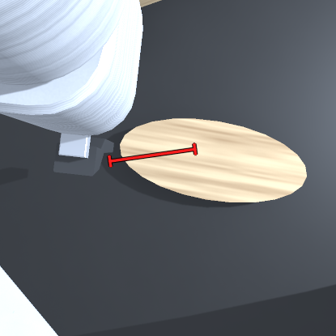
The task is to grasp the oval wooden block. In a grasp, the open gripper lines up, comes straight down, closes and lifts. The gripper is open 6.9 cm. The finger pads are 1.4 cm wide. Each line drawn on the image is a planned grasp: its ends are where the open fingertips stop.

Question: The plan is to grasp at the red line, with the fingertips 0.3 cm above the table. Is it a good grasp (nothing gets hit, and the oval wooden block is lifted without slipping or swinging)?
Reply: No.
